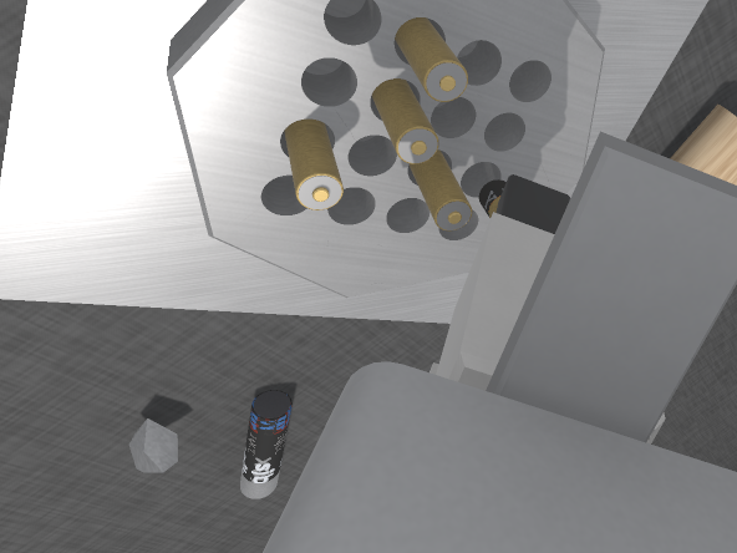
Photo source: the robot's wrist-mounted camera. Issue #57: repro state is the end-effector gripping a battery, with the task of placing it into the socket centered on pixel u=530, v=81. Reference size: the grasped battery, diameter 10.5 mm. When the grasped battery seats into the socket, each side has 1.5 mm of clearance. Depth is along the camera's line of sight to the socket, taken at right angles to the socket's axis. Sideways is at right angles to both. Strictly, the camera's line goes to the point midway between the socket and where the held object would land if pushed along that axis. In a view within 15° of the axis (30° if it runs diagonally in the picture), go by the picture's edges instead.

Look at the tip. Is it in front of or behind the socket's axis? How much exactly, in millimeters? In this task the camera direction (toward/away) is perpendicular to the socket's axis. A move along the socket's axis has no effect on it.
Behind, 20 mm
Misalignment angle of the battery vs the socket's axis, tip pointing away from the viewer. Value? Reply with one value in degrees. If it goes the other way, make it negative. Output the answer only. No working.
+6
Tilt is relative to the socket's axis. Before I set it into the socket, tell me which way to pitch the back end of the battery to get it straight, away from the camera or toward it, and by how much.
Away from the camera by 6°
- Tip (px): [494, 194]
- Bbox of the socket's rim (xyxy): [509, 60, 551, 102]
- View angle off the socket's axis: 34°
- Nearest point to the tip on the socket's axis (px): [540, 92]
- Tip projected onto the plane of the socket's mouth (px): [486, 181]
